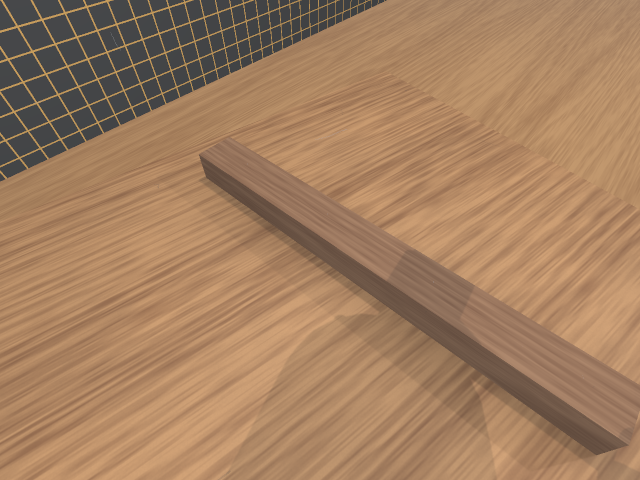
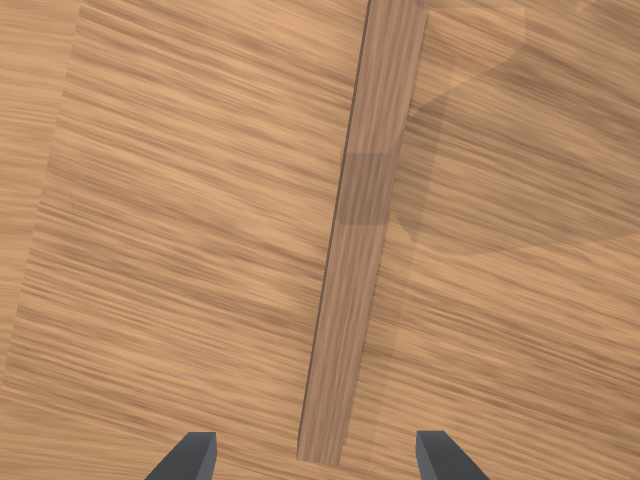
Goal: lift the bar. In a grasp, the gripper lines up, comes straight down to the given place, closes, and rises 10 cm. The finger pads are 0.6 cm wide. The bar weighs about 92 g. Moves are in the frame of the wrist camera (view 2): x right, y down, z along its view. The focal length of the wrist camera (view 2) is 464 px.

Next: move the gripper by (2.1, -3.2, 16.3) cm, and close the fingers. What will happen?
It's held firmly, and lifts cleanly.
